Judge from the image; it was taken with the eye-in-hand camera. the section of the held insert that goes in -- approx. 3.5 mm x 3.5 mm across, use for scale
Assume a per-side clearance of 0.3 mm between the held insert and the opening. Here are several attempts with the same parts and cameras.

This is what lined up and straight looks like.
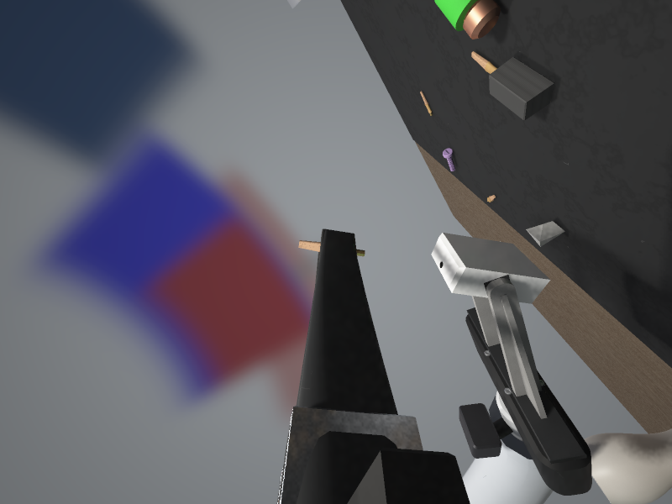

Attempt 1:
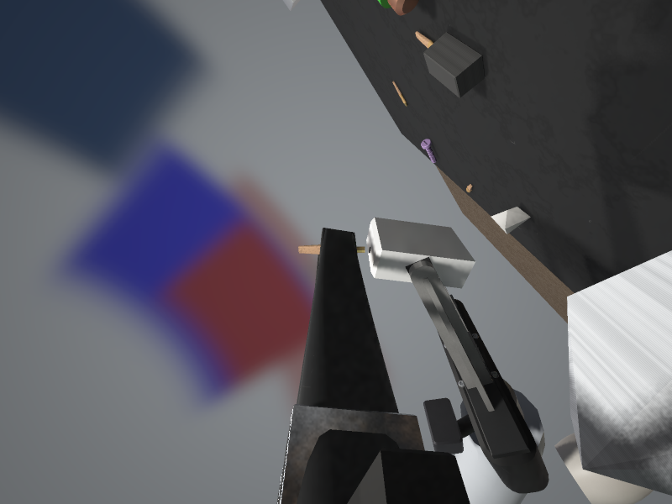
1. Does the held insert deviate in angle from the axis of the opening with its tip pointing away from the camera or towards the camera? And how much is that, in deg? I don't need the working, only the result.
Towards, 5°
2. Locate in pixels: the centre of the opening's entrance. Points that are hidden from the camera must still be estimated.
[369, 250]

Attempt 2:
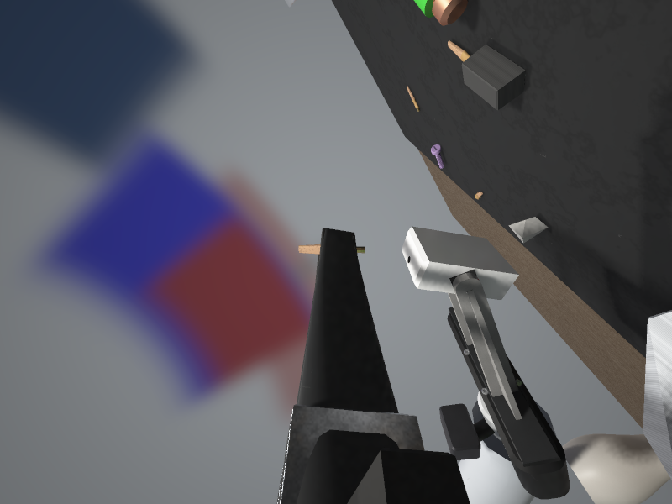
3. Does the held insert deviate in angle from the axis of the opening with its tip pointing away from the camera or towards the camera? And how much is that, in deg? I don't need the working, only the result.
Towards, 5°
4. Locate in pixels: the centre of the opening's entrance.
[408, 259]

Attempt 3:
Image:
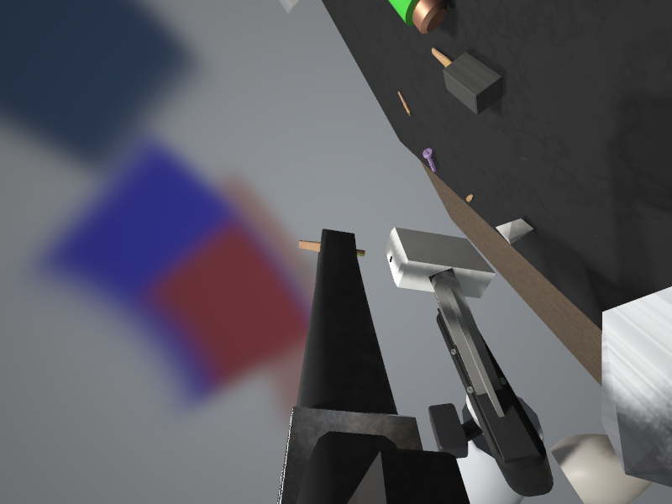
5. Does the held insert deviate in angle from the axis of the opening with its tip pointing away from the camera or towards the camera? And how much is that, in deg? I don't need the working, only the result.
0°
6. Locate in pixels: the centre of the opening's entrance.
[390, 259]

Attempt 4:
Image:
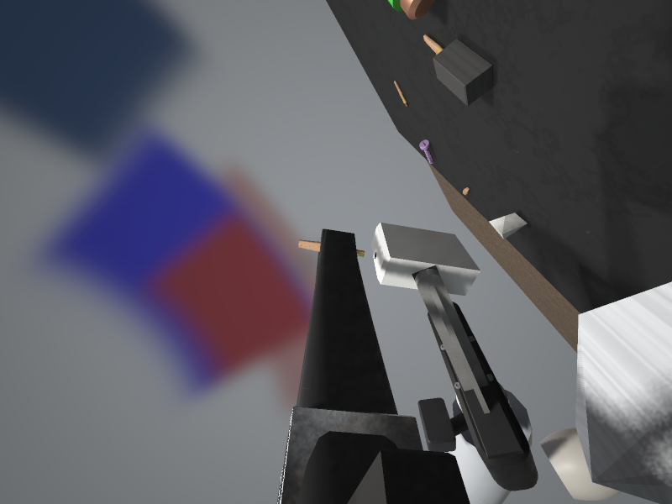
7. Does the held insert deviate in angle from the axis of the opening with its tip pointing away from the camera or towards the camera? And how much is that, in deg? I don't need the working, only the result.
Towards, 1°
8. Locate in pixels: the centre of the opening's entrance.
[375, 255]
